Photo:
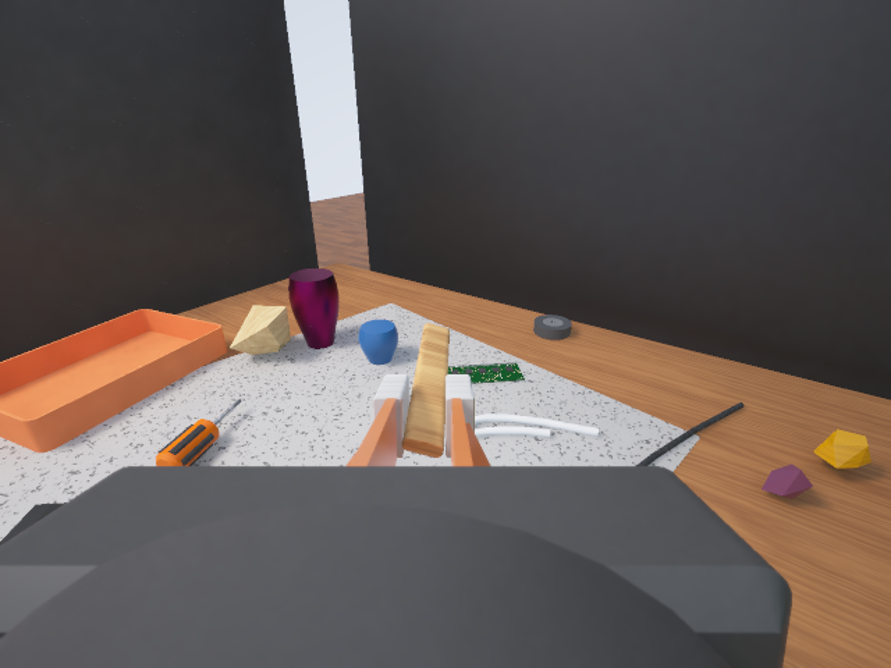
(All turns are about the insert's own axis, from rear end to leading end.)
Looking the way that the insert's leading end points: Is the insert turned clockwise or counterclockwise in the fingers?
Clockwise
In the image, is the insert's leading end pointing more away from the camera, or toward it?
Away
